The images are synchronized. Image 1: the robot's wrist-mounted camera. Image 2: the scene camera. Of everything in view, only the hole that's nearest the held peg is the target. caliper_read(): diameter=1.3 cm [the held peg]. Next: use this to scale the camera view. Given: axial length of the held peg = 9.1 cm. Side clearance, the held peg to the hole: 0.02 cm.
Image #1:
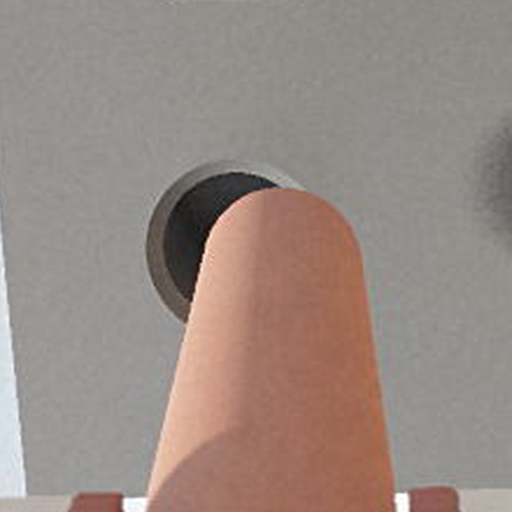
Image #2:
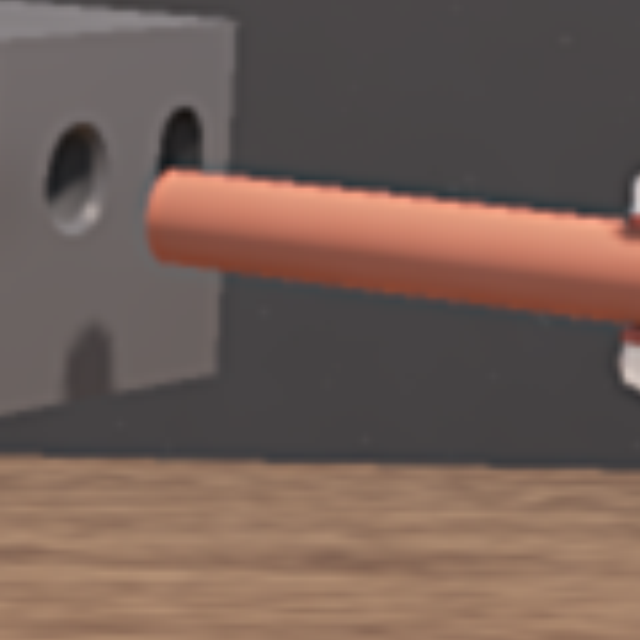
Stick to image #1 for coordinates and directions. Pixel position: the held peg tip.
(283, 268)
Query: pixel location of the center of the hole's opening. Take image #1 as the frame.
(237, 252)
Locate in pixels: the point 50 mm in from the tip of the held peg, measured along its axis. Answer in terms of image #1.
(274, 459)
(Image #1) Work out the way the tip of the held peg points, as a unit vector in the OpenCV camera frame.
[-0.03, -0.42, 0.91]
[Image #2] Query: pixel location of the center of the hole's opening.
(77, 178)
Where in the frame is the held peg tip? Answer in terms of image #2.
(169, 217)
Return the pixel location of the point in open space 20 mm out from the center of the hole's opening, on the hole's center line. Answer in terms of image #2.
(200, 193)
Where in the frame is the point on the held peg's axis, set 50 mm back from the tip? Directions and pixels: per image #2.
(503, 258)
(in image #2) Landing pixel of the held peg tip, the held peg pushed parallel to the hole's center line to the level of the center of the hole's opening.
(84, 206)
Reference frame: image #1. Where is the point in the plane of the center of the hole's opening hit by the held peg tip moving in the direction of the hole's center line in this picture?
(284, 227)
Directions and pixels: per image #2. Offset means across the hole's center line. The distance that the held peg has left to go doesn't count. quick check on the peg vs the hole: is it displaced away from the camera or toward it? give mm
away from the camera, 3 mm
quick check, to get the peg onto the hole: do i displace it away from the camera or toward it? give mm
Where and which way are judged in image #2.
toward the camera, 3 mm
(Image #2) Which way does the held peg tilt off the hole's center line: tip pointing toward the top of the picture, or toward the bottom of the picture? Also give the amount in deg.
0°
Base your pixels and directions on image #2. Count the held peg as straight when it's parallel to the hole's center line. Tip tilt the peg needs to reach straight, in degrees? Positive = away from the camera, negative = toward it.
+3°
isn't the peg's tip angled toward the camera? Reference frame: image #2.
yes
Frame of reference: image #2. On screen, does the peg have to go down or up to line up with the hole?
Up
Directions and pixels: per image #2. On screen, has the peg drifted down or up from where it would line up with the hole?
Down
